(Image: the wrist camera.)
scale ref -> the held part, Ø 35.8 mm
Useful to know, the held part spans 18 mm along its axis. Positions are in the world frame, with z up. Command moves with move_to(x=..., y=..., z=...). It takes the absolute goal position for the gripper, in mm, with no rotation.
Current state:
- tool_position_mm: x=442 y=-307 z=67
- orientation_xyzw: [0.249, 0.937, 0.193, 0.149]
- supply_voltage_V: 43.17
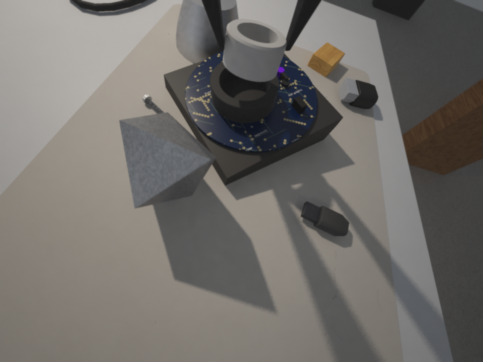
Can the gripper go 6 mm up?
move_to(x=442, y=-307, z=73)
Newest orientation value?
[0.249, 0.937, 0.193, 0.149]
